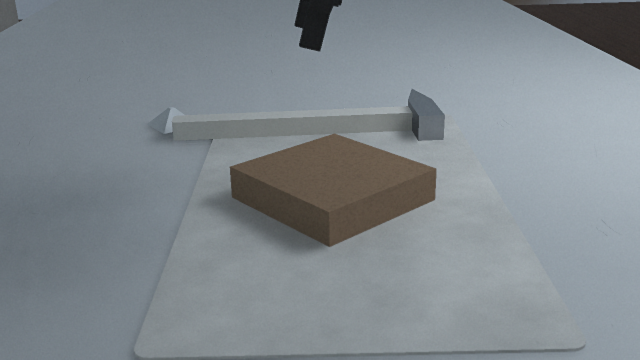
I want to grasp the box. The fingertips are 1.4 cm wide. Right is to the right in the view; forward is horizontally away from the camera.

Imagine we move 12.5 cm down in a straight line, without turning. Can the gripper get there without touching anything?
No.
